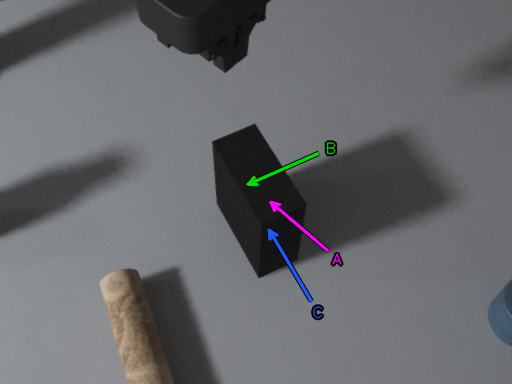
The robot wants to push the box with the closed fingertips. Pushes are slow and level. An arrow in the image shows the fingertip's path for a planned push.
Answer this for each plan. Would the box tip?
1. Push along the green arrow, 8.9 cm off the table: Yes.
